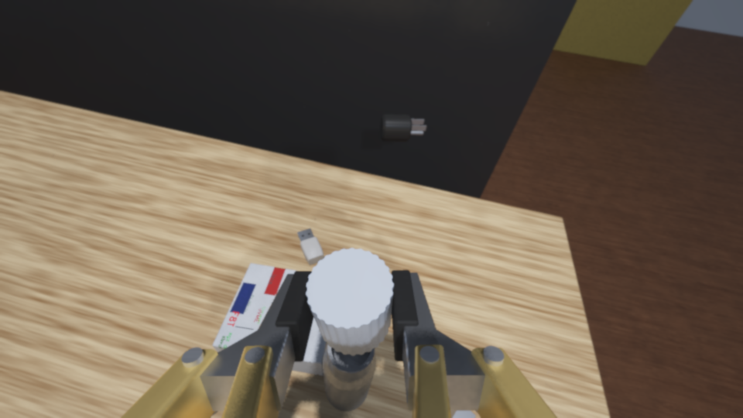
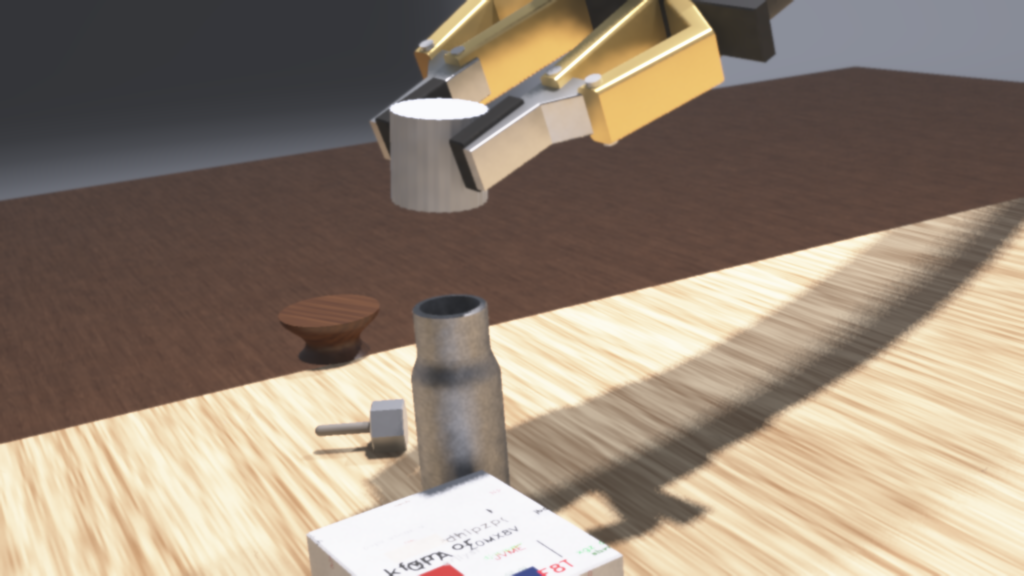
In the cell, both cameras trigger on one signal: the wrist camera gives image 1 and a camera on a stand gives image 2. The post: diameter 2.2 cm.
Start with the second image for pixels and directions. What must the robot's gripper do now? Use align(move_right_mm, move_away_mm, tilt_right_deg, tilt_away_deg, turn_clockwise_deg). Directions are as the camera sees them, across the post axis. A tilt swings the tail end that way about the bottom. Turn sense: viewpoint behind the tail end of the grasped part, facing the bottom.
align(0.2, -0.1, -5, 4, 0)
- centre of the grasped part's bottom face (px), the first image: x=354, y=317
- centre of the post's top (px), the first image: x=351, y=346
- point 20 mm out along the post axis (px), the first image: x=352, y=329
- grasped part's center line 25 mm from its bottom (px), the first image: x=350, y=286
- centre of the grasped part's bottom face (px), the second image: x=439, y=198
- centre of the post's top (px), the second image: x=449, y=305
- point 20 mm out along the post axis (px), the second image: x=443, y=239
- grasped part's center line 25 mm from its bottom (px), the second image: x=439, y=112
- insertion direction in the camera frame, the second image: [0.07, 0.95, 0.30]
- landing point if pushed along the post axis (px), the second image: x=449, y=305
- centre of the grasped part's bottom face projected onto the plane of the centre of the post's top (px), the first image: x=351, y=346

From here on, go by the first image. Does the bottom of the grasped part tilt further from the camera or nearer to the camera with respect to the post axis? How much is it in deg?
further, 2°
